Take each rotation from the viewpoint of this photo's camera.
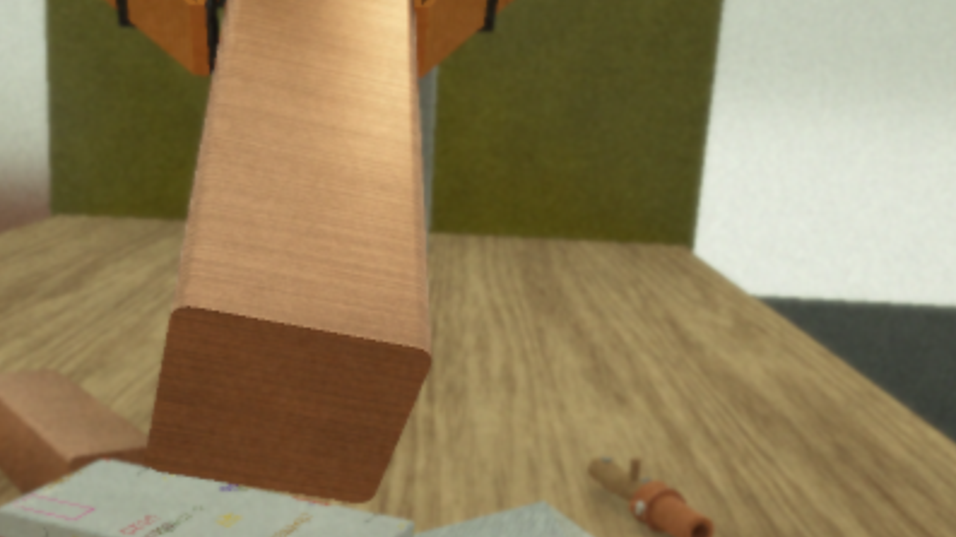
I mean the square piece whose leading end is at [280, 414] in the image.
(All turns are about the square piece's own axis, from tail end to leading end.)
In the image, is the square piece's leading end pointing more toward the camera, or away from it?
Toward
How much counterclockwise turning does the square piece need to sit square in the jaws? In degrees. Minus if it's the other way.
12
